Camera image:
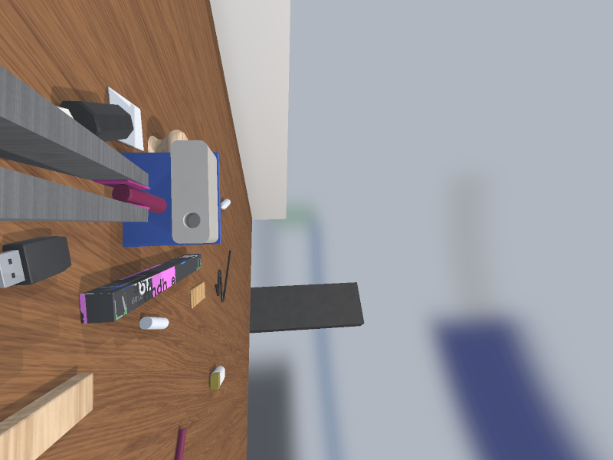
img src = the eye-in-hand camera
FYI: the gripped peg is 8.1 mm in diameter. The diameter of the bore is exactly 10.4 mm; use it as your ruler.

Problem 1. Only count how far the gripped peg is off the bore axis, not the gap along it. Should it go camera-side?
Yes.
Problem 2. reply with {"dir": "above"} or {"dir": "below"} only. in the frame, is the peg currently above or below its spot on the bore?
{"dir": "above"}
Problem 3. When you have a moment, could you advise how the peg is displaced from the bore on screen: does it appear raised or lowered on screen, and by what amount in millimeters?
Raised, 3.0 mm
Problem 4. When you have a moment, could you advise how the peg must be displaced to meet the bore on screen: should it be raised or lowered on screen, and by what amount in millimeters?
Lowered, 3.0 mm
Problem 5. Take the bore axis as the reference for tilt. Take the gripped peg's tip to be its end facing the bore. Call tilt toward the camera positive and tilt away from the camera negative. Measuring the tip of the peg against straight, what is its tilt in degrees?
+3°
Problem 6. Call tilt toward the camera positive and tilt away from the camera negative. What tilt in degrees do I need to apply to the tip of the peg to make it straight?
-3°
